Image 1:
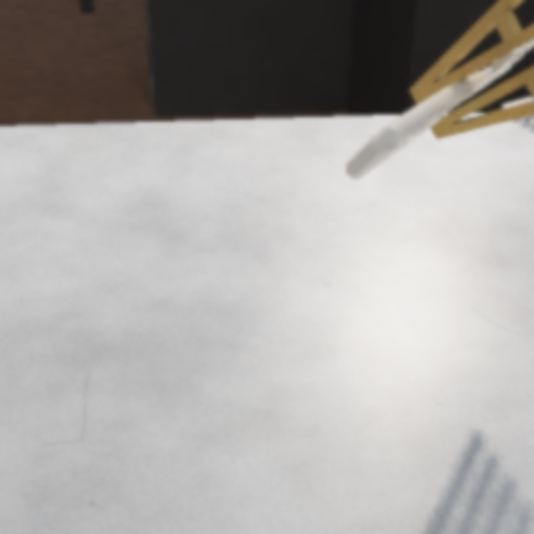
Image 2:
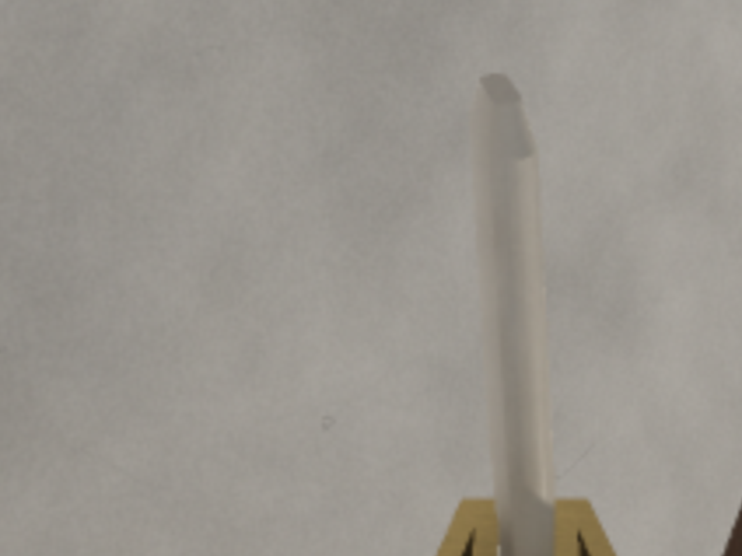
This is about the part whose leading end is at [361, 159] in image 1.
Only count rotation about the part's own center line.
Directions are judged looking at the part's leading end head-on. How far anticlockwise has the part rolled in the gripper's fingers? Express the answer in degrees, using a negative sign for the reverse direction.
11
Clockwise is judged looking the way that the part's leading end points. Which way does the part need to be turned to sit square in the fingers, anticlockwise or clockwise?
Anticlockwise
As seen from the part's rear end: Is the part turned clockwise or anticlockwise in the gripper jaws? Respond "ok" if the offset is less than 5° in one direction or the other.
Clockwise
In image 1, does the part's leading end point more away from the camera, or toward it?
Toward
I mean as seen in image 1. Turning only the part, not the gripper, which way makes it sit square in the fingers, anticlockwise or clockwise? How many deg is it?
11° clockwise
